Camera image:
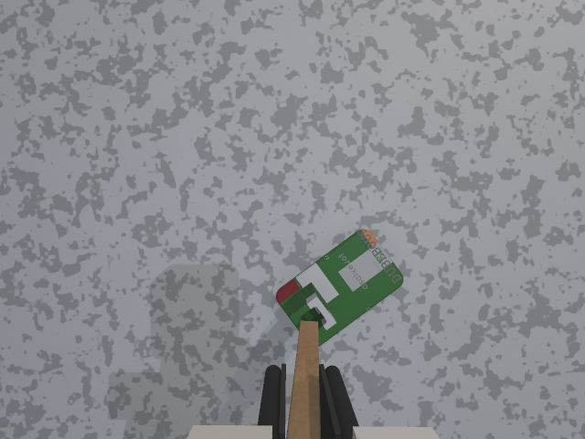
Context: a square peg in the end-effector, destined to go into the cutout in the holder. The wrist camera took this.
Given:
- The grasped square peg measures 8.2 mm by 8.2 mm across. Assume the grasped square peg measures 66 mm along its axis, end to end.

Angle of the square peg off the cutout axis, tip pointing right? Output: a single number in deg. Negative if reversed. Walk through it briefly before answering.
Tip at (309, 329)
50 mm back along its center line: (304, 417)
If it were straight, that would be at (323, 402)
The difference has a component of 21.8 px left
At about 3.63 px/mm, that's 21.8 / 3.63 = 6.0 mm
Its back end leans asin(6.0 / 50) = 7° that way, so its tip points right
Answer: 7
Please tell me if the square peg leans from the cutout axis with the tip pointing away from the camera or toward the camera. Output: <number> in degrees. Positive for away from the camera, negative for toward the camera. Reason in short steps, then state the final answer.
Tip at (309, 329)
50 mm back along its center line: (304, 417)
If it were straight, that would be at (323, 402)
The difference has a component of 11.5 px away from the camera
At about 3.63 px/mm, that's 11.5 / 3.63 = 3.2 mm
Its back end leans asin(3.2 / 50) = 4° that way, so its tip points toward the camera
Answer: -4
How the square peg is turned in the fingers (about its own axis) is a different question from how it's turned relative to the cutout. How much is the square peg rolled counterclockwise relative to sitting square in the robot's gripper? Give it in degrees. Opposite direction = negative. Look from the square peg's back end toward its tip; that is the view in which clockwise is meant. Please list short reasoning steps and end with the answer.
Across its tip, its midline runs from (300, 329) to (318, 330)
Square in the fingers, that would run from (300, 329) to (318, 330)
So it's rolled about 0°
Answer: 0
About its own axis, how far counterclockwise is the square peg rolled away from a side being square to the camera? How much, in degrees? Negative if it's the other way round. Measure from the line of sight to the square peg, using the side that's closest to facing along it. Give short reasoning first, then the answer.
Across its tip, its midline runs from (300, 329) to (318, 330)
Square to the camera, that would run from (300, 328) to (318, 330)
So it's rolled about 2° counterclockwise
Answer: 2
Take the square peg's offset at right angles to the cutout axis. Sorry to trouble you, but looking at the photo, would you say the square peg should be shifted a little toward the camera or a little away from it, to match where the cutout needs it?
toward
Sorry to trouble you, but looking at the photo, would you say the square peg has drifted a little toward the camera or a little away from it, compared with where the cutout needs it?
away
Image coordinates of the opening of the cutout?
(313, 320)
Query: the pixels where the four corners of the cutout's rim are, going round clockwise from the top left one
(299, 318), (315, 306), (327, 322), (311, 334)
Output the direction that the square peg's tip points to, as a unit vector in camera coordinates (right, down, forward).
[0.10, -0.09, 0.99]
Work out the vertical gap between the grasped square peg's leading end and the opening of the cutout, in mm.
1.1 mm
